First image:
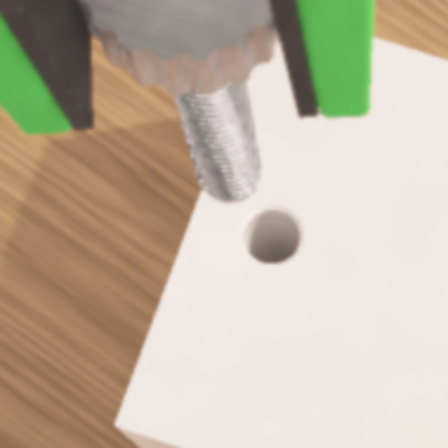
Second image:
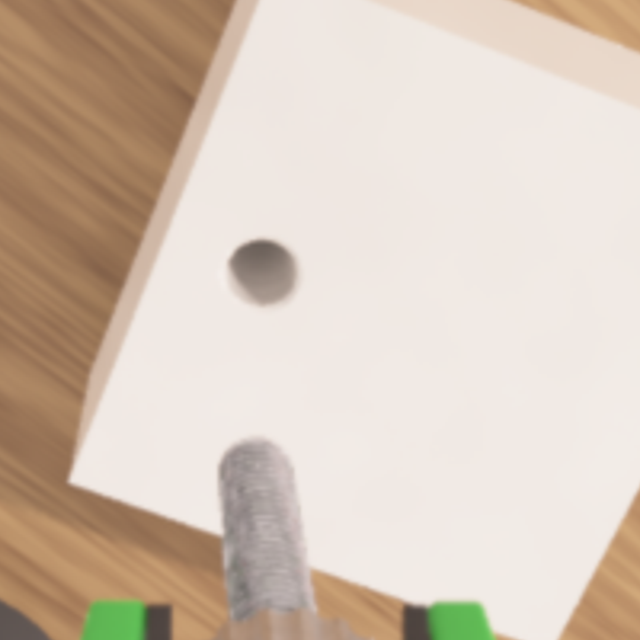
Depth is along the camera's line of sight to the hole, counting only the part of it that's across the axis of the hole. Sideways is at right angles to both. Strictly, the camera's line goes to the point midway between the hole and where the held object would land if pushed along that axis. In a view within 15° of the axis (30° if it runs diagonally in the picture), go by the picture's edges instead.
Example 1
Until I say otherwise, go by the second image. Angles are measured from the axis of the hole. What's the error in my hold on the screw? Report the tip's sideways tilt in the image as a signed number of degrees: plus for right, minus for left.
-3.3°
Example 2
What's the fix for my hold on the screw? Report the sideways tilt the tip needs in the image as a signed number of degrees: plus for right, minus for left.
3.3°
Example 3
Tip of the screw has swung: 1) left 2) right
1
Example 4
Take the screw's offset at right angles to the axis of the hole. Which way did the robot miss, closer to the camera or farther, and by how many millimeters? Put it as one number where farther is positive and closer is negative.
+6 mm
